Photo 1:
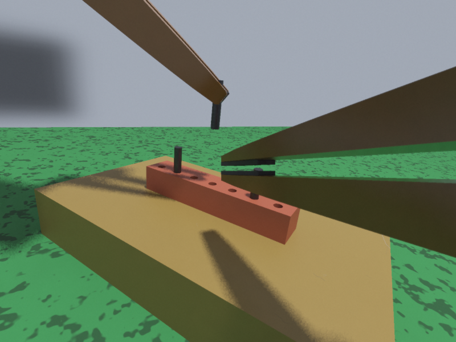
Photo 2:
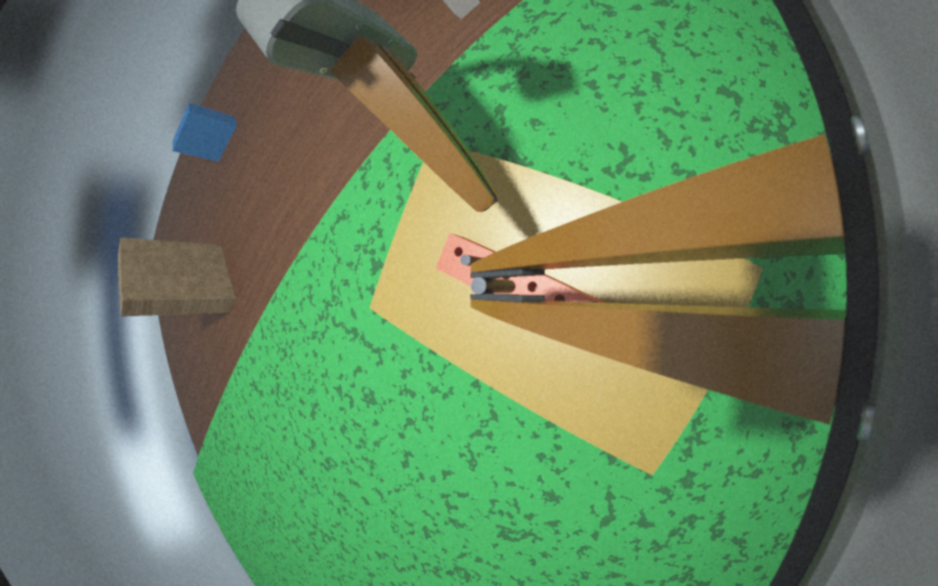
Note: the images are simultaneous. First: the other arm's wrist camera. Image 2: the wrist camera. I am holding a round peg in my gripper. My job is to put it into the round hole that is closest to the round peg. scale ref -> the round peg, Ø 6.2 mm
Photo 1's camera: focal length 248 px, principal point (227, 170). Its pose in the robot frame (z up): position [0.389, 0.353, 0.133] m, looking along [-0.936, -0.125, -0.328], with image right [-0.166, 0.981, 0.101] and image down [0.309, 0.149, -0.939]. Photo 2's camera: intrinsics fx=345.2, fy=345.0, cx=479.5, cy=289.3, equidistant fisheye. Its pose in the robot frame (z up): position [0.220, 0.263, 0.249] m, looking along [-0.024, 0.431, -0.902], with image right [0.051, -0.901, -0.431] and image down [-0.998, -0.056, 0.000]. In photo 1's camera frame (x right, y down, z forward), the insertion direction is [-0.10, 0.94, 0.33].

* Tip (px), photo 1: (214, 128)
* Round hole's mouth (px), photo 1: (212, 183)
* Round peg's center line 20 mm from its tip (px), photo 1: (217, 99)
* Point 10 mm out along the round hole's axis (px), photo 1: (213, 171)
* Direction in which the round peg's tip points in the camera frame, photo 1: [-0.10, 0.94, 0.33]
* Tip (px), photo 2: (509, 286)
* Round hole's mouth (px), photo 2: (532, 286)
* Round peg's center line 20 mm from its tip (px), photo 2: (491, 286)
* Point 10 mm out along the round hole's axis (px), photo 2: (527, 286)
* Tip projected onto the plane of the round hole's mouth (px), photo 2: (535, 287)
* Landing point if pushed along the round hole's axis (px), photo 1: (210, 183)
